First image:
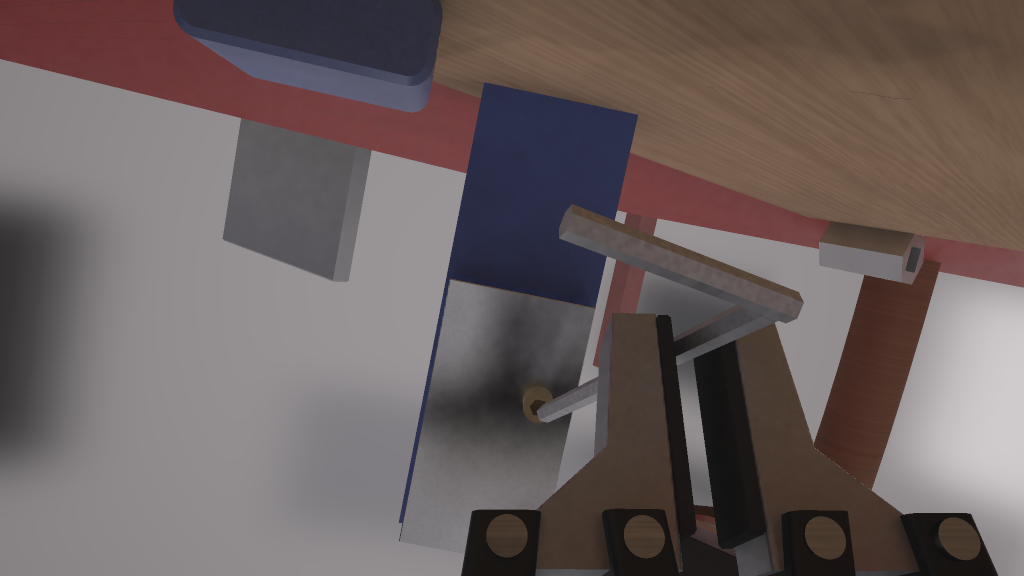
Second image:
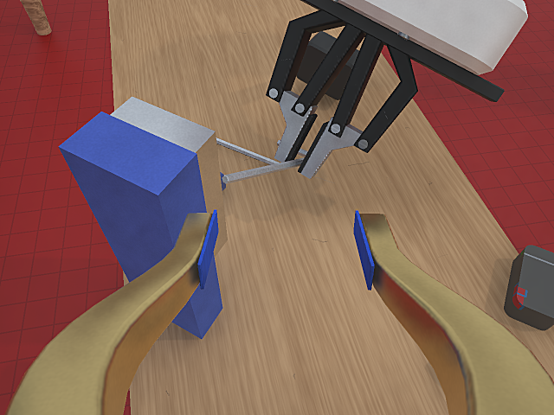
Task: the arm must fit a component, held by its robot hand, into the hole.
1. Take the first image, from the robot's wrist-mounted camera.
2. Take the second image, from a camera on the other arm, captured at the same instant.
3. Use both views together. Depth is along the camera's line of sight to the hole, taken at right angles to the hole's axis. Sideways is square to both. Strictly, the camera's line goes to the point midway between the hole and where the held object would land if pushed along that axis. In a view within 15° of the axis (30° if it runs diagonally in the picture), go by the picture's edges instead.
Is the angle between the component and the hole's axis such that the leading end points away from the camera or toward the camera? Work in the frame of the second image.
toward
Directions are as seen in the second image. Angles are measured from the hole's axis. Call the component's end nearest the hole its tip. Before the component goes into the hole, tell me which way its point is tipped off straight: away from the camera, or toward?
Toward
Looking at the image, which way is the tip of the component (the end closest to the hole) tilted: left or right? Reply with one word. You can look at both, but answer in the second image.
left
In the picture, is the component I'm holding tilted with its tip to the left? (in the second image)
Yes
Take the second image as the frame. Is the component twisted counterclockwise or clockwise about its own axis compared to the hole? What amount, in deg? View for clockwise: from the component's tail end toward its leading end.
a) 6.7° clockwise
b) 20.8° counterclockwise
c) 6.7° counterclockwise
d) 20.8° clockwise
a
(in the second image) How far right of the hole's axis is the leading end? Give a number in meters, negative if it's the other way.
0.001
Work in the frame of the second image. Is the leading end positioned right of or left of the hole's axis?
right
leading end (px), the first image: (544, 414)
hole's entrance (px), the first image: (538, 407)
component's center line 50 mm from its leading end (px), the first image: (661, 357)
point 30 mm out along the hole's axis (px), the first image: (545, 456)
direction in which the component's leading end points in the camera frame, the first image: [-0.31, 0.33, 0.89]
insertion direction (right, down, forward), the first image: [0.00, -0.12, 0.99]
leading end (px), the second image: (224, 179)
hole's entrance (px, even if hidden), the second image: (213, 188)
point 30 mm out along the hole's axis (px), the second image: (251, 143)
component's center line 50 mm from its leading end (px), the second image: (290, 164)
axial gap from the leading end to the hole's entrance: 0.007 m
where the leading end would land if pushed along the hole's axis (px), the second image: (215, 190)
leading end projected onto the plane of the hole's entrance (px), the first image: (542, 404)
